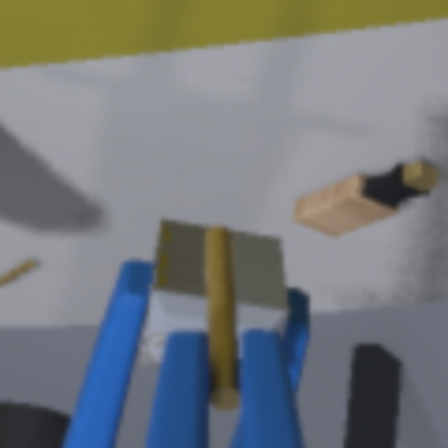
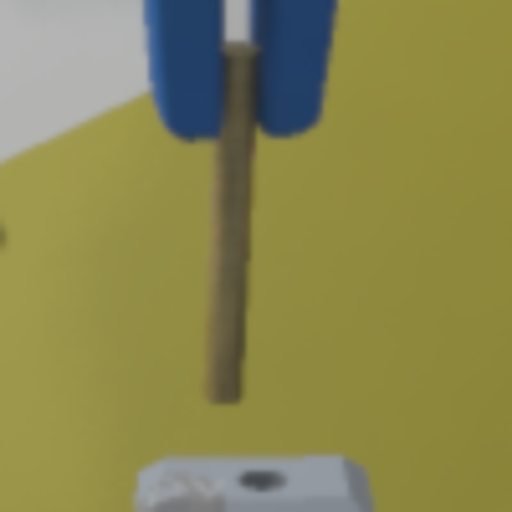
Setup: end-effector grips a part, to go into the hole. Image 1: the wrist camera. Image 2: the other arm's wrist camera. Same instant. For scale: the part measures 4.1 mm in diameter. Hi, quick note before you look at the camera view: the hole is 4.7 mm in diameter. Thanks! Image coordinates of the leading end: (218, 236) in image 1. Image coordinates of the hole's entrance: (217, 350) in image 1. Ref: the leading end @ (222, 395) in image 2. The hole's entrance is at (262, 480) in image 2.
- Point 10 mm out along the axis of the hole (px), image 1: (217, 383)
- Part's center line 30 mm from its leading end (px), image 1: (223, 361)
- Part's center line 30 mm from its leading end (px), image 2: (235, 123)
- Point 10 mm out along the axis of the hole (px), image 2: (262, 379)
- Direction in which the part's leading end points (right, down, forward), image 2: [-0.05, 0.97, 0.25]
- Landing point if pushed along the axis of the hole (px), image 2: (222, 399)
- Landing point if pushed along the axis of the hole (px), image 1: (218, 235)
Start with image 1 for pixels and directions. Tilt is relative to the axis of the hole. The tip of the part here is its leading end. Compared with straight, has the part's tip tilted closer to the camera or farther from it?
Closer to the camera.
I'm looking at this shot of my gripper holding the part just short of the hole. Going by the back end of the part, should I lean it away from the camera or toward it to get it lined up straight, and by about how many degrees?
Toward the camera, 8.4°
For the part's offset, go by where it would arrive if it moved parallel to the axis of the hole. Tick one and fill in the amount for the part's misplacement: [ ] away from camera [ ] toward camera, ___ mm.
Toward camera, 21 mm
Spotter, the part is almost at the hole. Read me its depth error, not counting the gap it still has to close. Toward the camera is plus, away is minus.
+21 mm
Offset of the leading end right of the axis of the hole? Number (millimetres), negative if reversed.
0
